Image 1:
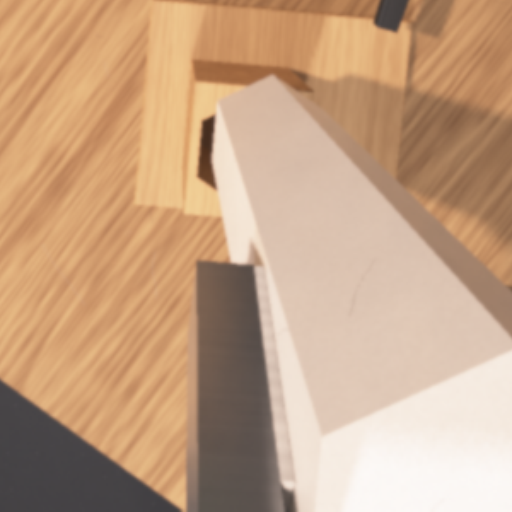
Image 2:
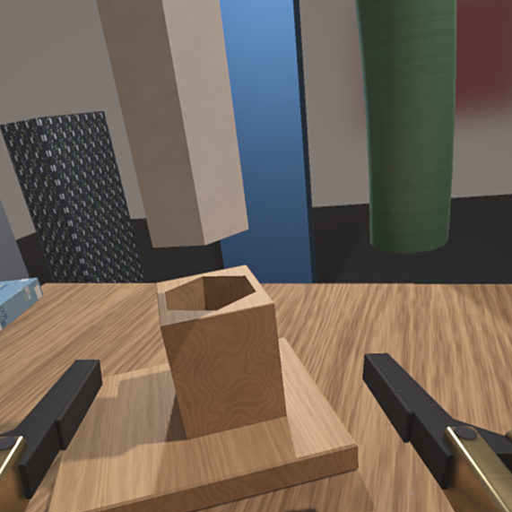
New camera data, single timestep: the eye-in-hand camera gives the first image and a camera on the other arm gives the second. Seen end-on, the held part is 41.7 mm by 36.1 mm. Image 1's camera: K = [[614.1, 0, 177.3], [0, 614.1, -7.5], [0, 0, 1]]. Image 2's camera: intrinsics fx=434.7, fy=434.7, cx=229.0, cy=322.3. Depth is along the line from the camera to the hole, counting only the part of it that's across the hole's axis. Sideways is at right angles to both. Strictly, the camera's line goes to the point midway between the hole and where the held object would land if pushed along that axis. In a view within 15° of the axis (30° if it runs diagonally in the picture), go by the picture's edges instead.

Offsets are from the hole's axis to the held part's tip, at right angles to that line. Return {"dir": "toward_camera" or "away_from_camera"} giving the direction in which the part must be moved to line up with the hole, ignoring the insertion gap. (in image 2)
{"dir": "away_from_camera"}
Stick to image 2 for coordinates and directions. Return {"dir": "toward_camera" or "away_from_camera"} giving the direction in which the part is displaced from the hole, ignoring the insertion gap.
{"dir": "toward_camera"}
